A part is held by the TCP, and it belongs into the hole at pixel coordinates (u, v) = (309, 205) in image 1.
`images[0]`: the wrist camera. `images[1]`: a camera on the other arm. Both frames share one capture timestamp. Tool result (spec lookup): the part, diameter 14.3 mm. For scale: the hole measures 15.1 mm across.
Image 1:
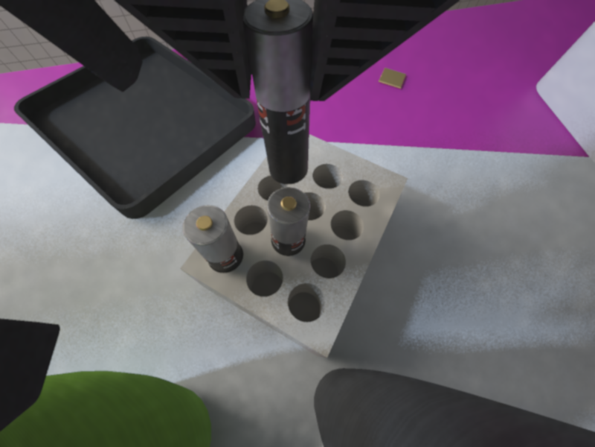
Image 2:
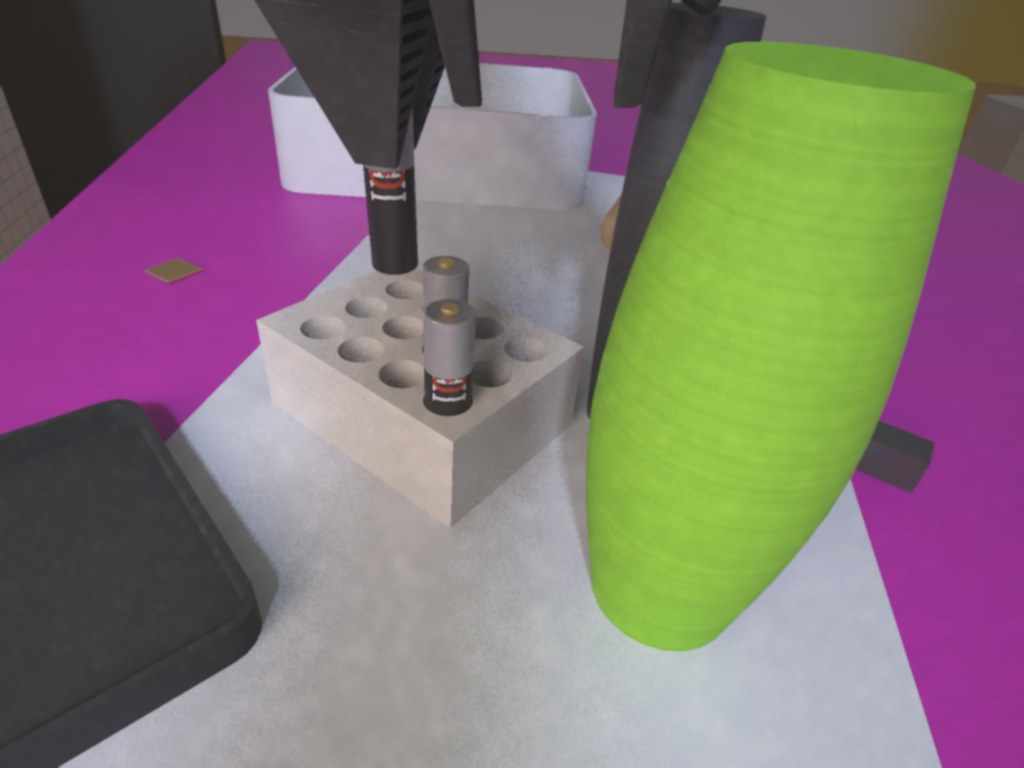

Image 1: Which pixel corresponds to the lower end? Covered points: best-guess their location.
(288, 168)

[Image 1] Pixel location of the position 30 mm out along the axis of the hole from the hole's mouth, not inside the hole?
(315, 165)

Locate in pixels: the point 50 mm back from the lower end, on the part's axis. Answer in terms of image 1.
(277, 12)

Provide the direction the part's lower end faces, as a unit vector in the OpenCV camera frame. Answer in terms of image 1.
[0.02, 0.44, 0.90]

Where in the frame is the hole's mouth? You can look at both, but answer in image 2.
(404, 327)

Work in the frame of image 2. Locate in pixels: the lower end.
(395, 264)

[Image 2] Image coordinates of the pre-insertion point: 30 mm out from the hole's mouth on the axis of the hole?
(401, 248)

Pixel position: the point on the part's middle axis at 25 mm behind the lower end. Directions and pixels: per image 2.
(390, 186)

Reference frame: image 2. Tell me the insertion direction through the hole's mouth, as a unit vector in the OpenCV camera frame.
[-0.08, 0.80, 0.60]

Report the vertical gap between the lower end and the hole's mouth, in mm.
29.0 mm

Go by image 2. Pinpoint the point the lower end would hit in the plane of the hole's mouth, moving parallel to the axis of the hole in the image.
(398, 342)

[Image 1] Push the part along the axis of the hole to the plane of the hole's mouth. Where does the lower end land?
(288, 207)

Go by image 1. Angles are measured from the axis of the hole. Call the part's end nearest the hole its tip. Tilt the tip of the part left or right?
Left

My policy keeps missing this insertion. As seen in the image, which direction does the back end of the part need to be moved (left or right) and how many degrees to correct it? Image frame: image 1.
Right, 3 degrees

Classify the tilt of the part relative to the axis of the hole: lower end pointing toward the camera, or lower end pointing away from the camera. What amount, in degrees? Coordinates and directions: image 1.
0°

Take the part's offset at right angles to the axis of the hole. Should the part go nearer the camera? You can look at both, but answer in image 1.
No

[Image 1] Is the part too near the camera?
Yes
